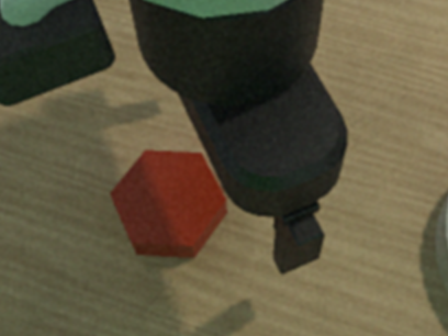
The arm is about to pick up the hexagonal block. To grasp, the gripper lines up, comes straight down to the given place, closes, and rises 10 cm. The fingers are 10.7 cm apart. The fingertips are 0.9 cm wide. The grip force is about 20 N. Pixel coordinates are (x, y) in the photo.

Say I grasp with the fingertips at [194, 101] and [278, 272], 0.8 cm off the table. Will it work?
No
